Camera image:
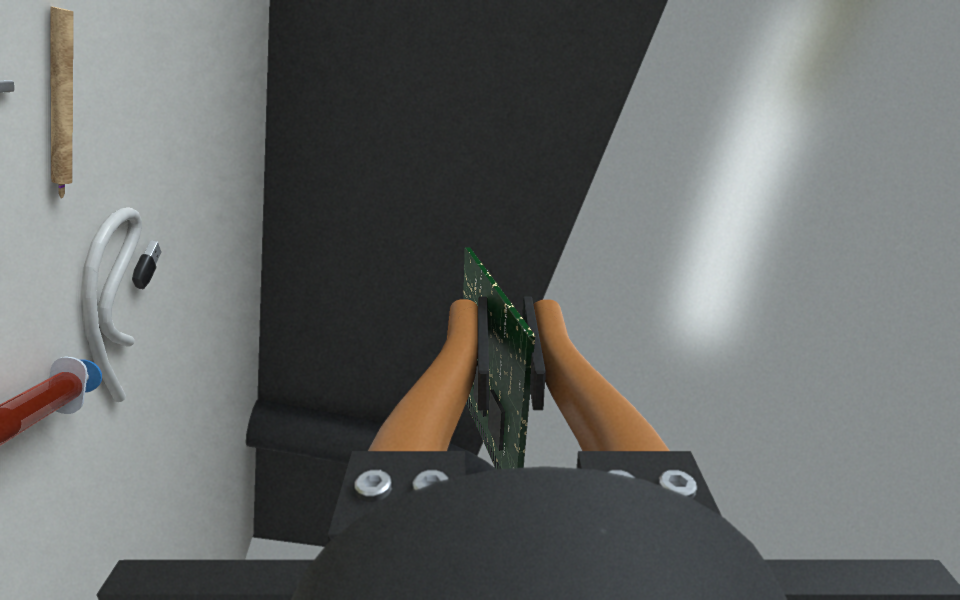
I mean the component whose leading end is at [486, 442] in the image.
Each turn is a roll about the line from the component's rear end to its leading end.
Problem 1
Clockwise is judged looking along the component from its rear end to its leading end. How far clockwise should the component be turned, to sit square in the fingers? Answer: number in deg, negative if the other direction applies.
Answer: +16
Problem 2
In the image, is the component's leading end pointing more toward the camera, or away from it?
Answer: away
